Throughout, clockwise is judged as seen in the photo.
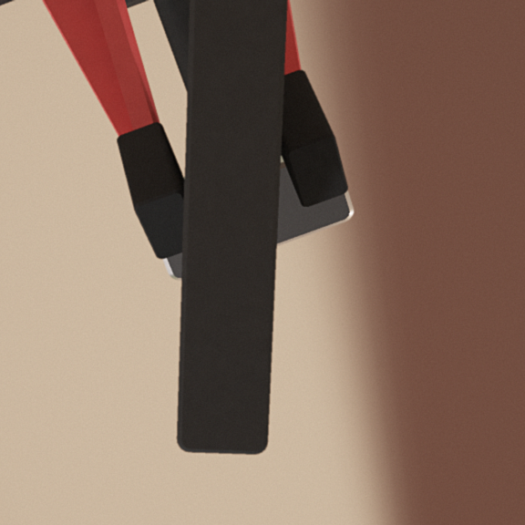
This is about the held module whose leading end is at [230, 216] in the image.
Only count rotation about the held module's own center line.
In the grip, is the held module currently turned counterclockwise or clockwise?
clockwise
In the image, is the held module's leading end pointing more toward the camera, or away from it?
toward
